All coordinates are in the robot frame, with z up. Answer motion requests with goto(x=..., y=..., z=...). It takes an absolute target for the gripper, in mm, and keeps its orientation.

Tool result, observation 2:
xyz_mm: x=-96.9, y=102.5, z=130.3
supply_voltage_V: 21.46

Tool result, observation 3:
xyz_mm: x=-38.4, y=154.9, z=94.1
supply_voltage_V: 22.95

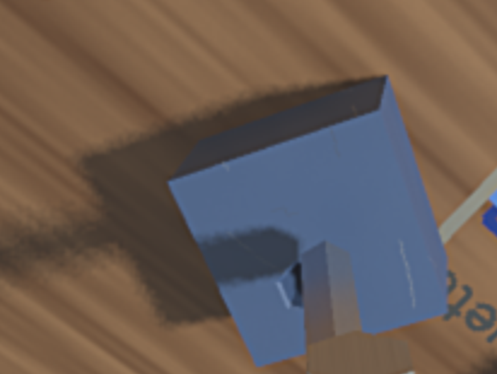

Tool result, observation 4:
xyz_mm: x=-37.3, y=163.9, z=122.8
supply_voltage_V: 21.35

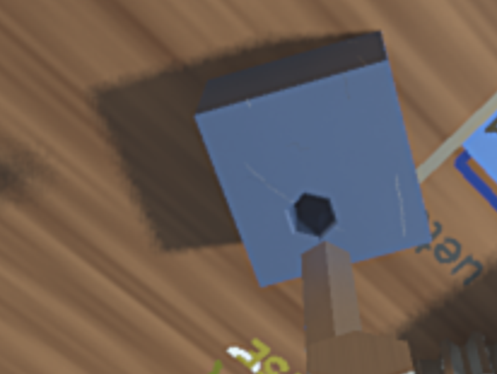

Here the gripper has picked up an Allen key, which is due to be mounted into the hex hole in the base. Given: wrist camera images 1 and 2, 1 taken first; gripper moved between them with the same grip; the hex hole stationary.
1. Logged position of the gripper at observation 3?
x=-38.4, y=154.9, z=94.1

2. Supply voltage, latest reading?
21.35 V

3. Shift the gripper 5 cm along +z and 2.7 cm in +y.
goto(x=-37.3, y=190.9, z=172.8)
